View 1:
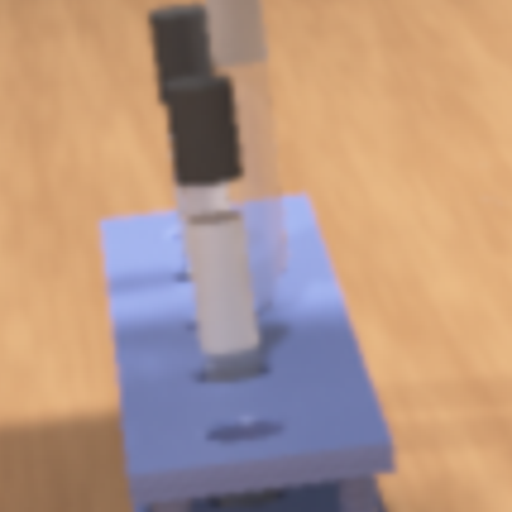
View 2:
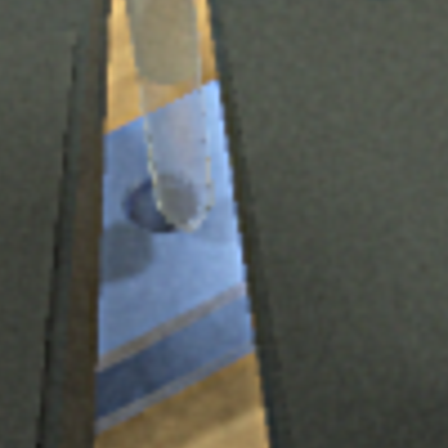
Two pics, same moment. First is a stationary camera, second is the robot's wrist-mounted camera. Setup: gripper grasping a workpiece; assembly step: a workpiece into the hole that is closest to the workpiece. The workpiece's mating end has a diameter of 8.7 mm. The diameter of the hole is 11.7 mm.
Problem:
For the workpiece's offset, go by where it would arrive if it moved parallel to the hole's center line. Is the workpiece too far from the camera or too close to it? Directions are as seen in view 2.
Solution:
Too close to the camera, by 6.9 mm.

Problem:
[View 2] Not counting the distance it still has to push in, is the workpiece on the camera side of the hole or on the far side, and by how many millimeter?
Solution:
On the camera side, 6.9 mm.

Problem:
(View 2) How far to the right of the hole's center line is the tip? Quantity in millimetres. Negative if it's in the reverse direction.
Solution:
+3.2
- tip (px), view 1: [266, 306]
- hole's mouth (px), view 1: [221, 319]
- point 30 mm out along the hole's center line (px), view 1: [199, 137]
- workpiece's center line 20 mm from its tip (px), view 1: [253, 184]
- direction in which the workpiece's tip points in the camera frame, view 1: [0.11, 0.96, 0.24]
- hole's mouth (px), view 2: [162, 200]
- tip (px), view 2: [188, 228]
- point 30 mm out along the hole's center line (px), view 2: [138, 81]
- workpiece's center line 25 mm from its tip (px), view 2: [175, 130]
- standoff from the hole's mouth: 1.0 mm
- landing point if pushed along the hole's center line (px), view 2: [188, 231]
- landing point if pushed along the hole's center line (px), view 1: [267, 312]

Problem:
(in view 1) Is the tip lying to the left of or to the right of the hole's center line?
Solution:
right

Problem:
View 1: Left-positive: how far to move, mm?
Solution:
7.5 mm
